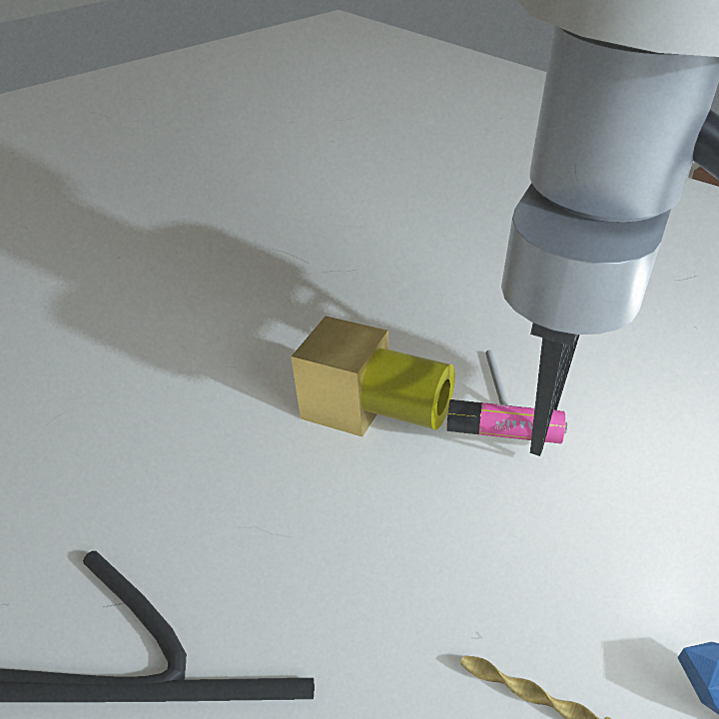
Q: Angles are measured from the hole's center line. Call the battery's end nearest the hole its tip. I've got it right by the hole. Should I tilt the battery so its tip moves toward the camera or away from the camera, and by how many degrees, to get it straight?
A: Tip away from the camera, 11.9°
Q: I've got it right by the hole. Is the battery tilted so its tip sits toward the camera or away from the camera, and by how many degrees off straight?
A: Tip toward the camera, 11.9°
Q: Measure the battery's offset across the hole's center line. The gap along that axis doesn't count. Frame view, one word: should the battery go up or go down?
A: up
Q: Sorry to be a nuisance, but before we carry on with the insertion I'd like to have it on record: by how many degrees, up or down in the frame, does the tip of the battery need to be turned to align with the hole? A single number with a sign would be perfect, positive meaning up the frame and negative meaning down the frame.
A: +8.8°
